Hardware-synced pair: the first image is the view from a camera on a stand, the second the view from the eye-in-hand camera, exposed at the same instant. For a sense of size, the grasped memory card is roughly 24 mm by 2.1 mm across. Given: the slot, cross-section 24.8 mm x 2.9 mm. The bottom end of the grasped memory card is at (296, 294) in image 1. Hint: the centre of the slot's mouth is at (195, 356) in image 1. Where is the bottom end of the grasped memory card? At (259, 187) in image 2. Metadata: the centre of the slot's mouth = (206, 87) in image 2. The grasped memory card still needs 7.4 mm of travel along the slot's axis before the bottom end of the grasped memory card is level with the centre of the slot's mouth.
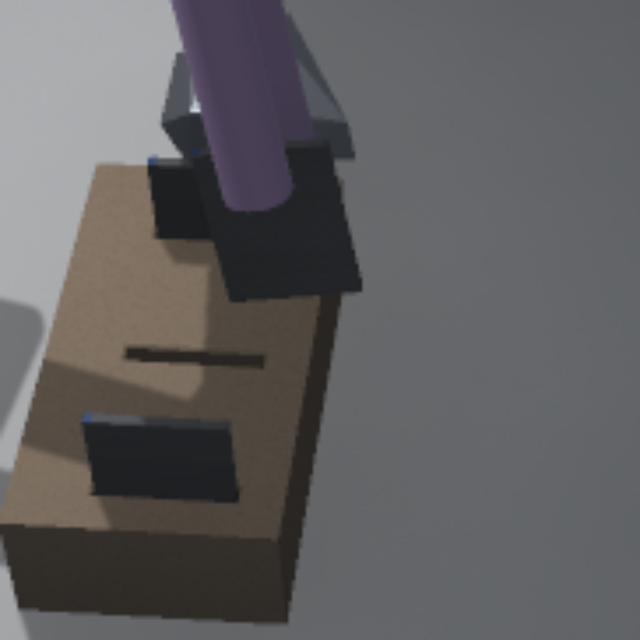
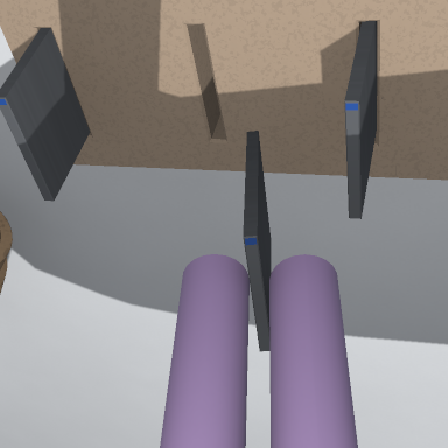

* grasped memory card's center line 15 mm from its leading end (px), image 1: (279, 226)
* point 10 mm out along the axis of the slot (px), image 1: (190, 320)
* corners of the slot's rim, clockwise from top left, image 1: (127, 346), (266, 354), (263, 366), (124, 358)
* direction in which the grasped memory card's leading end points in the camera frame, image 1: [0.13, 0.86, 0.50]
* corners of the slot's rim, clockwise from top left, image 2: (186, 26), (202, 26), (225, 140), (210, 140)
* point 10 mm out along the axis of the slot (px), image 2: (192, 123)
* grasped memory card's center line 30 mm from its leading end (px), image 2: (258, 290)
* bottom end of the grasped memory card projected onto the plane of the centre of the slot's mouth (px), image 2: (267, 160)
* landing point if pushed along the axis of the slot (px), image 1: (298, 321)

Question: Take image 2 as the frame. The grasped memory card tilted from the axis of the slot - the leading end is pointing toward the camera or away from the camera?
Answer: away

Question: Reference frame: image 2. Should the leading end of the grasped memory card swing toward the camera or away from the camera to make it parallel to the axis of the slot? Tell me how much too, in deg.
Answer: toward, 15°

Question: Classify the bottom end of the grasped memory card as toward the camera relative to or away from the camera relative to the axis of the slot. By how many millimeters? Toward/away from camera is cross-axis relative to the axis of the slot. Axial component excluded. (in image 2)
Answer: away, 12.1 mm

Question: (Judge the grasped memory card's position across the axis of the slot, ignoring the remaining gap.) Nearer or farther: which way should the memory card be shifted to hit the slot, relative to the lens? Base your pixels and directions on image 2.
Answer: Nearer

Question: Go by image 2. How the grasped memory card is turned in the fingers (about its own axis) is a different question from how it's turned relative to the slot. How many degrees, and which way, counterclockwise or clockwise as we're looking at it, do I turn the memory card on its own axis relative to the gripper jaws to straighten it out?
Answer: 6 degrees clockwise

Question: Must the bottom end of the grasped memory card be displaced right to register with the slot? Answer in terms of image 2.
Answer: no

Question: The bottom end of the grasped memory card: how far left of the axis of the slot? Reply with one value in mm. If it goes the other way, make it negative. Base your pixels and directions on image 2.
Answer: -15.3
